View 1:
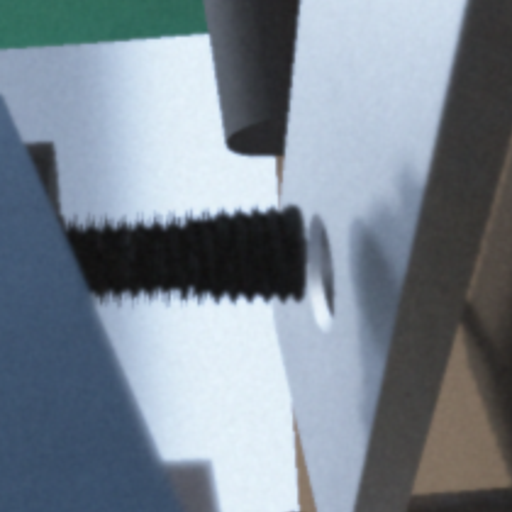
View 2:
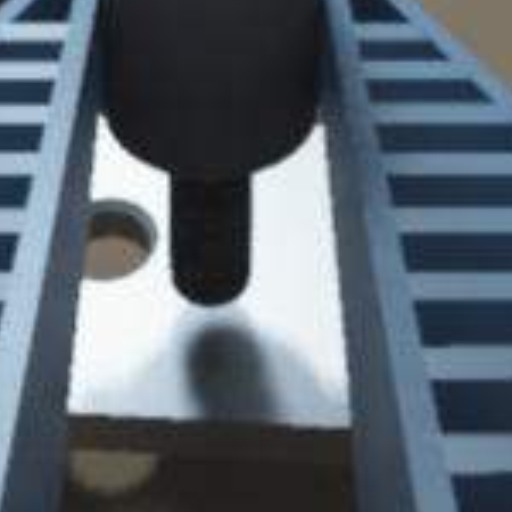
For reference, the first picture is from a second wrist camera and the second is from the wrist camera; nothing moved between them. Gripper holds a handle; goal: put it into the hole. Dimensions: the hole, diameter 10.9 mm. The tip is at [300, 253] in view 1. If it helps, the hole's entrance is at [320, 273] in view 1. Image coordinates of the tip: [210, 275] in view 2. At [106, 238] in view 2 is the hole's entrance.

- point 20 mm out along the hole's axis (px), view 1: [139, 287]
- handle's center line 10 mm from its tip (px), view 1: [196, 257]
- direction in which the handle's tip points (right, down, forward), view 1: [1.00, -0.04, -0.06]
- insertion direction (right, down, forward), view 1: [1.00, -0.08, -0.02]
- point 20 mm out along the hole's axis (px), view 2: [102, 109]
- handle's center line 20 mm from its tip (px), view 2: [210, 130]
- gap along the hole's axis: 5.2 mm
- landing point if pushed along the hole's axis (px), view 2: [210, 309]
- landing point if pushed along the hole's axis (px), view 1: [353, 249]

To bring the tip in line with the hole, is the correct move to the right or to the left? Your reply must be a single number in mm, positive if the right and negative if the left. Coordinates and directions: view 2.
-12.3

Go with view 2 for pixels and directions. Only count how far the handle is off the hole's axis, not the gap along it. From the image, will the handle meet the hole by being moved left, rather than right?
Yes

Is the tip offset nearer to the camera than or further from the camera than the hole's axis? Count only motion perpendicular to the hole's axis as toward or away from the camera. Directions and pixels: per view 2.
nearer

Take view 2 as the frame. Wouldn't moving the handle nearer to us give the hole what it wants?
No

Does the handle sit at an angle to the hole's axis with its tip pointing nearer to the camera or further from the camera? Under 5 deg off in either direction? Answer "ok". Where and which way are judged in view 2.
ok

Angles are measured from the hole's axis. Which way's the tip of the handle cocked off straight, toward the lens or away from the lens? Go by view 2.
Toward
